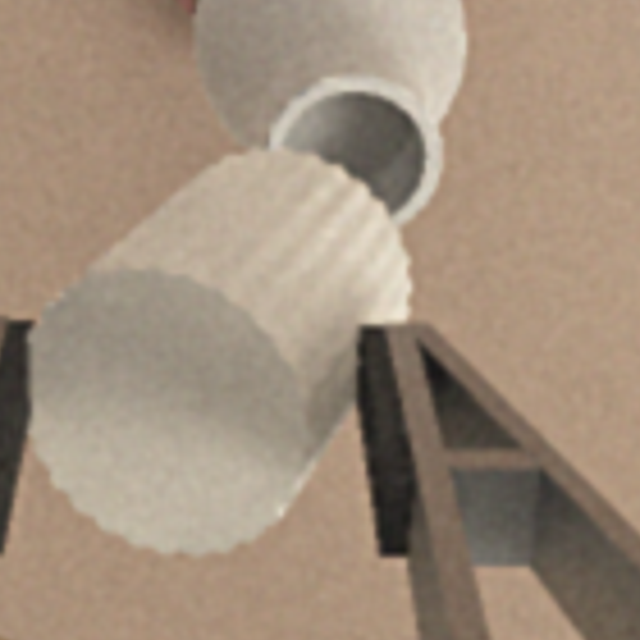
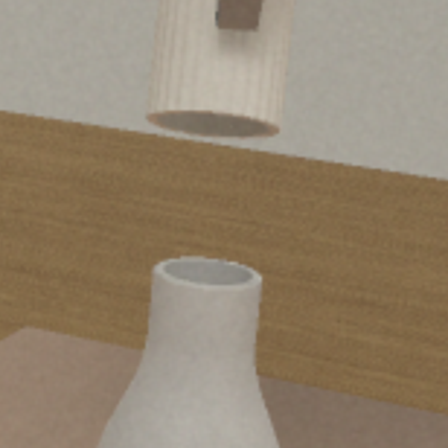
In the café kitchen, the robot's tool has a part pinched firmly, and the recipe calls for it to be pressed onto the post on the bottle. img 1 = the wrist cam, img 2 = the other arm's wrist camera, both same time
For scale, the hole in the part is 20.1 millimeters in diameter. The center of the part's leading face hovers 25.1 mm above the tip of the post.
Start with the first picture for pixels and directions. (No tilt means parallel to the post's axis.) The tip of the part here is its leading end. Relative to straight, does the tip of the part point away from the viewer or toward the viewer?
away
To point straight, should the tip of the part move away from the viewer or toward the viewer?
toward
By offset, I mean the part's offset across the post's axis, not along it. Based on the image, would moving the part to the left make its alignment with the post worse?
Yes
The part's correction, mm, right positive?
8.2 mm
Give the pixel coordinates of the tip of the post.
x=353, y=160
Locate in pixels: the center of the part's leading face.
x=285, y=271
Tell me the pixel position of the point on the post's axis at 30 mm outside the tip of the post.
x=378, y=289
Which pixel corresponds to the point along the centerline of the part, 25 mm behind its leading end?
x=182, y=388
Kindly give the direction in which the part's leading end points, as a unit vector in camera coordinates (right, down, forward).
[0.32, -0.24, 0.92]
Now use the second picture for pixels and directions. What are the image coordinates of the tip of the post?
x=207, y=272
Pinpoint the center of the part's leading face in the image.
x=213, y=124
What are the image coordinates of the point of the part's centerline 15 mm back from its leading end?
x=221, y=43
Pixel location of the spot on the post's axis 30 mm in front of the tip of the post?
x=224, y=106
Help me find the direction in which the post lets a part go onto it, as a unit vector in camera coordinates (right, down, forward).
[-0.06, 0.96, 0.29]
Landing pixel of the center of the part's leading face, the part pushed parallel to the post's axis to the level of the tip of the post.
x=199, y=259
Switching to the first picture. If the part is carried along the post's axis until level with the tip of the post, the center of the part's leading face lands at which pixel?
x=276, y=165
